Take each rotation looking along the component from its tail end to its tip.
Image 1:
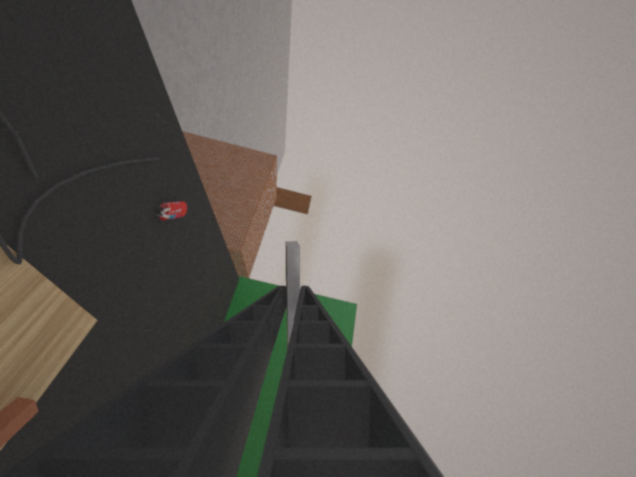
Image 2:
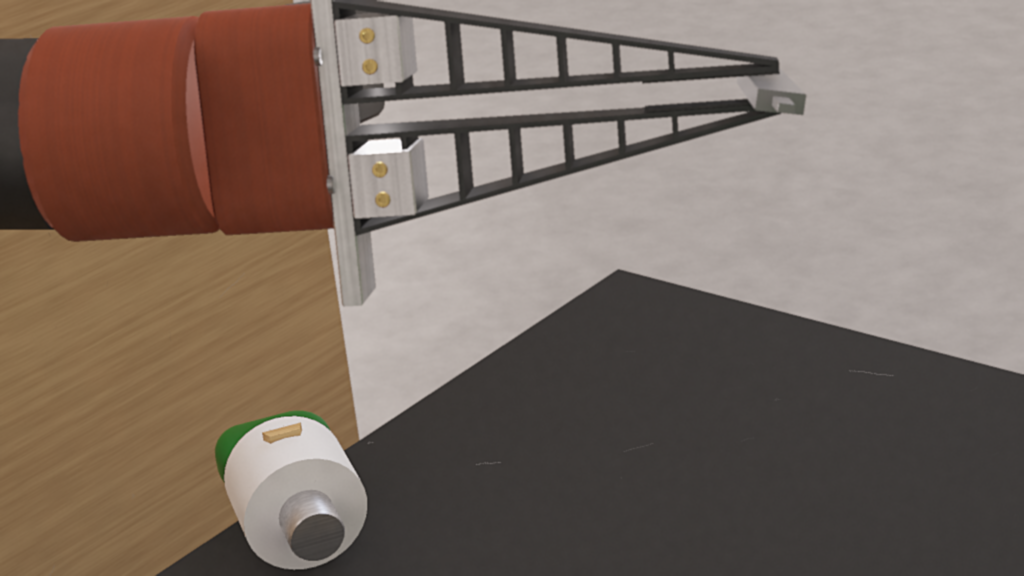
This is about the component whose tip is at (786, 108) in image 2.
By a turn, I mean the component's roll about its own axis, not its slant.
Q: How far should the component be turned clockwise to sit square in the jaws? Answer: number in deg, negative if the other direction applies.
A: 11
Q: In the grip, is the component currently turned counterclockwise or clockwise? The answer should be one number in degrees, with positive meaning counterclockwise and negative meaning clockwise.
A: 11
